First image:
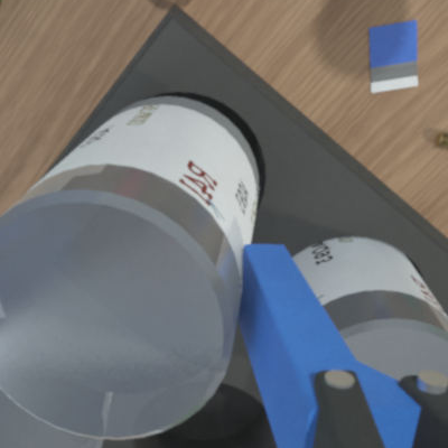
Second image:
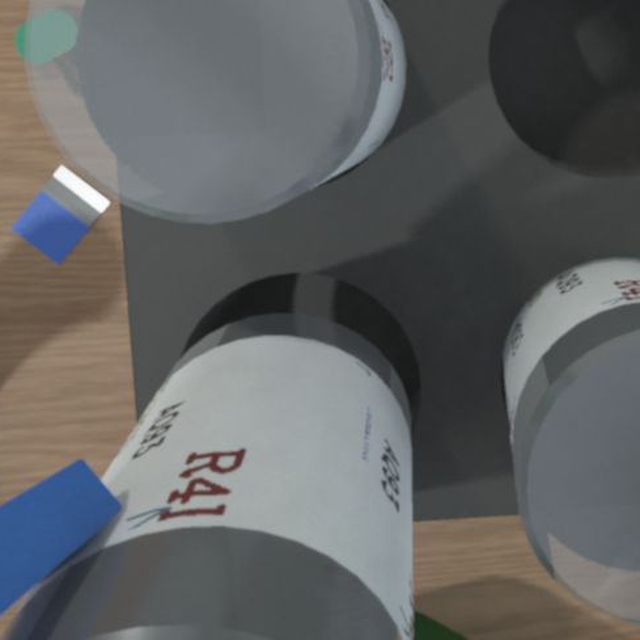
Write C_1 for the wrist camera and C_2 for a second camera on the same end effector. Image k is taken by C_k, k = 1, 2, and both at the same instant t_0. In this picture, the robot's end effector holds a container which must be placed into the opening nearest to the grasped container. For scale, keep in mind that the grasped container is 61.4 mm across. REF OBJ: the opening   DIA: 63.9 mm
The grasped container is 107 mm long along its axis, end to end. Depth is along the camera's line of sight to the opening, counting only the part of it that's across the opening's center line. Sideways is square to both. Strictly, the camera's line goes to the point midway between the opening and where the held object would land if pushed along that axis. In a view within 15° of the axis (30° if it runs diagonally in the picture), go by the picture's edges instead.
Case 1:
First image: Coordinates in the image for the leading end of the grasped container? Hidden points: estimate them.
(170, 184)

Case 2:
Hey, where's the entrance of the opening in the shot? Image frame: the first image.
(178, 179)

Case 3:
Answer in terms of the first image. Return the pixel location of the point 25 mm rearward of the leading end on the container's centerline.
(157, 207)

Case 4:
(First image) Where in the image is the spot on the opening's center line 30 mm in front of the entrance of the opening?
(176, 207)

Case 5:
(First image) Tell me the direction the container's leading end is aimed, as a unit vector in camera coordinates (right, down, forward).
[0.21, -0.41, 0.89]

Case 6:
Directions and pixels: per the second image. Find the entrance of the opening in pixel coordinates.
(299, 391)

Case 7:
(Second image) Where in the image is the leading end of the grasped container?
(285, 427)

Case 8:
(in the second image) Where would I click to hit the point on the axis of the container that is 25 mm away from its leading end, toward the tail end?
(269, 484)

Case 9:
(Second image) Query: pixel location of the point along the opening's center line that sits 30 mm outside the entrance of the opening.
(271, 438)

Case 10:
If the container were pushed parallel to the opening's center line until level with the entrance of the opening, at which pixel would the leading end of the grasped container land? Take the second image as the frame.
(298, 406)

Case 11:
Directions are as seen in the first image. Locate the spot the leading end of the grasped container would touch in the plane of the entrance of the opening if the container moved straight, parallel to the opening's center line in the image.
(171, 172)

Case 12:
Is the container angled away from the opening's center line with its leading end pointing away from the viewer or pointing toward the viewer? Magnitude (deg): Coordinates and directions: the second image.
3.1 deg toward

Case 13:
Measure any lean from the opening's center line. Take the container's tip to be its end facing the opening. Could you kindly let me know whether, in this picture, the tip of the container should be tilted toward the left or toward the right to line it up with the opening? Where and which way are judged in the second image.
The tip should be tilted toward the right.

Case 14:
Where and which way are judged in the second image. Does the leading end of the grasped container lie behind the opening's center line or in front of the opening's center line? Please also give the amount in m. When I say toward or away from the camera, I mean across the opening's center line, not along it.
0.0035 m behind

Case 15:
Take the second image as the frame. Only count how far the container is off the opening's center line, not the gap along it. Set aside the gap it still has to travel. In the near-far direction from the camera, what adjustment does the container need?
Move it nearer the camera.
